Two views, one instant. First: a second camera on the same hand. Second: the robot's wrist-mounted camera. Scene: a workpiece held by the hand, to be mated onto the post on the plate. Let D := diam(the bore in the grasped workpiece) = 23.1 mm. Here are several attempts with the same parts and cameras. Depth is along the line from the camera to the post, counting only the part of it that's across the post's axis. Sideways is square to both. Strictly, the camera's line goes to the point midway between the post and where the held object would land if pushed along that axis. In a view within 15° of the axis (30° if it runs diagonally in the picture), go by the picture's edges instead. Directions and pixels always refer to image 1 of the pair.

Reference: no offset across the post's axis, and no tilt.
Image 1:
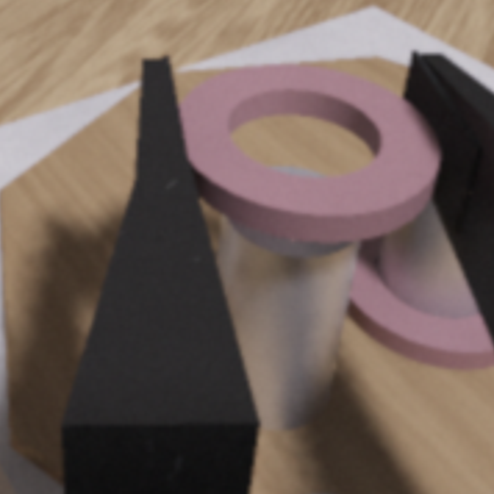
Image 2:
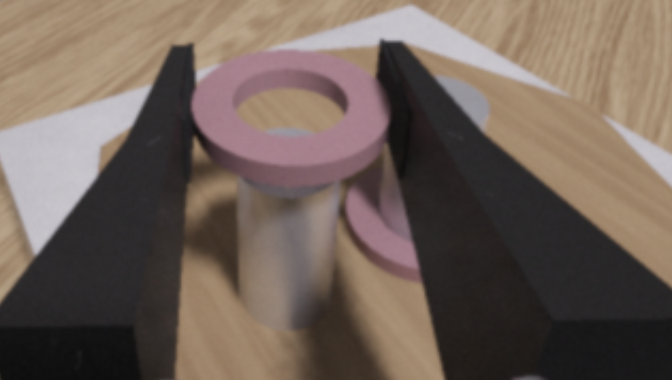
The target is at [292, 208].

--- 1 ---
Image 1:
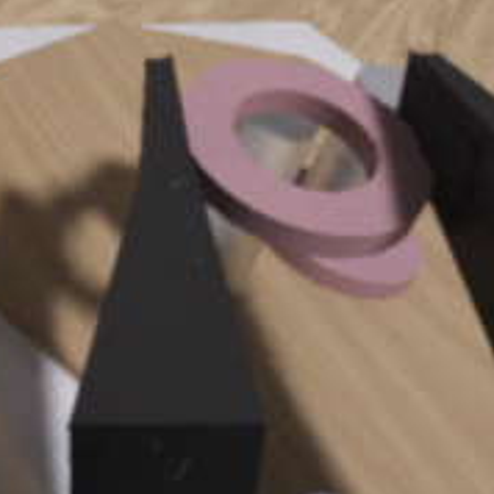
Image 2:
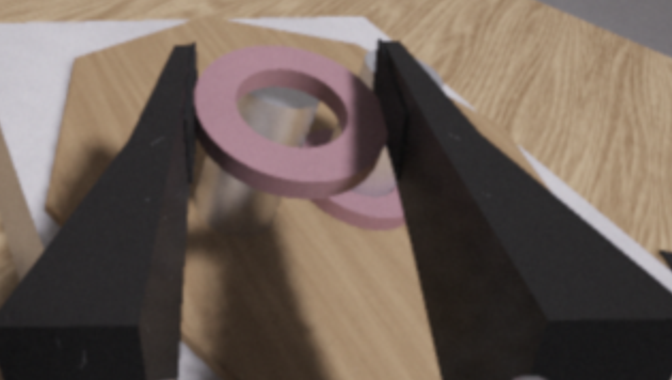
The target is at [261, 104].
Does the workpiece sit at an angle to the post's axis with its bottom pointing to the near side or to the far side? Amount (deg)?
10 degrees to the far side

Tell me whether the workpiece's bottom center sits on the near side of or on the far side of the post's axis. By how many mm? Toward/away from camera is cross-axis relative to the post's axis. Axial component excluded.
22.2 mm to the near side

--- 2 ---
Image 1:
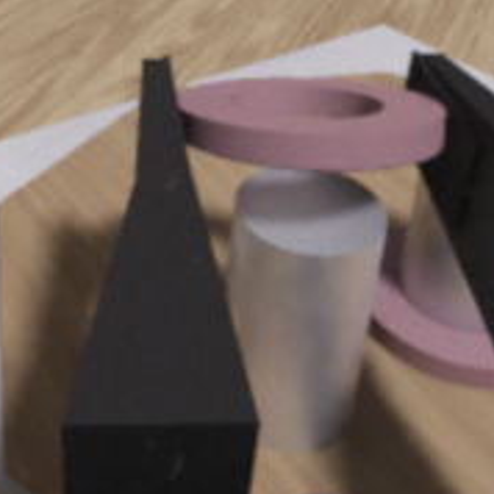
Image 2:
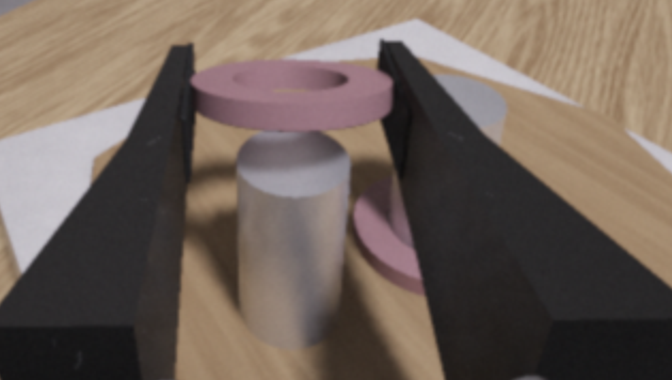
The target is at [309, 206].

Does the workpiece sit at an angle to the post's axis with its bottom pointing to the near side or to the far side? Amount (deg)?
17 degrees to the near side

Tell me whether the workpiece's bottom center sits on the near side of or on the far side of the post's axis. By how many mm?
6.4 mm to the far side

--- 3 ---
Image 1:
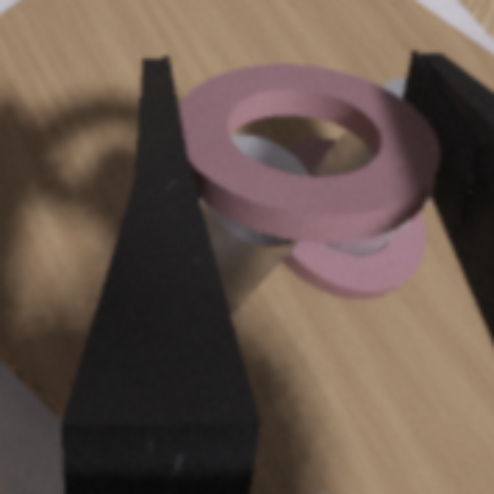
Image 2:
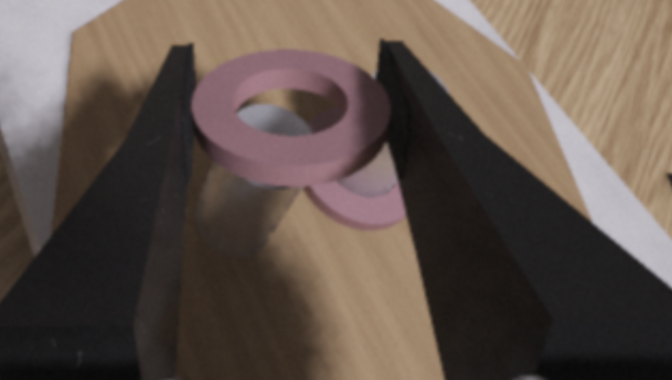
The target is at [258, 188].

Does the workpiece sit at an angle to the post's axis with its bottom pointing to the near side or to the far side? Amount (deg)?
9 degrees to the near side

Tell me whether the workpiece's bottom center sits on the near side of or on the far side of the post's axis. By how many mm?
4.5 mm to the near side
